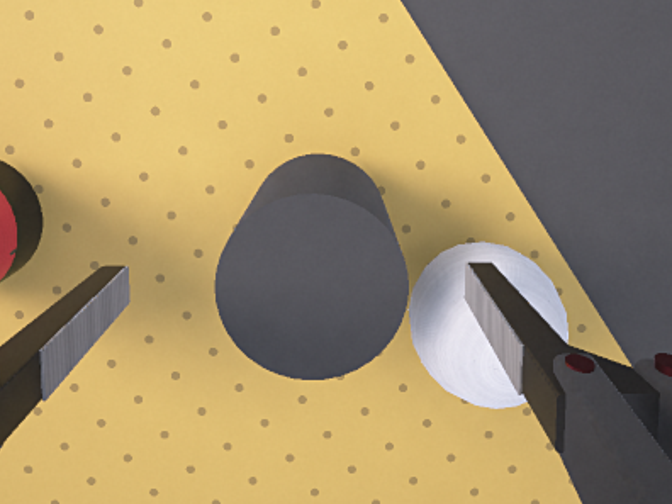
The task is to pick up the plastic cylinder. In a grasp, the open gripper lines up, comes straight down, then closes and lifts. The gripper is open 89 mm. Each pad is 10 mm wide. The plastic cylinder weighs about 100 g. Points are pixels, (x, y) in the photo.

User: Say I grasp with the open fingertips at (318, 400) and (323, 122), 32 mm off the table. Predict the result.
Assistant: It's held firmly, and lifts cleanly.
